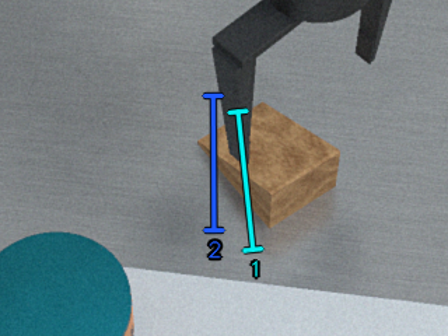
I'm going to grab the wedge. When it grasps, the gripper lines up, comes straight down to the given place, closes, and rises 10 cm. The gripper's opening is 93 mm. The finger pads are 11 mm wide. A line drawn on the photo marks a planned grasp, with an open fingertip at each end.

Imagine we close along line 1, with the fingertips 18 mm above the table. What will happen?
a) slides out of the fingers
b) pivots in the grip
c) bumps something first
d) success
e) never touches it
a
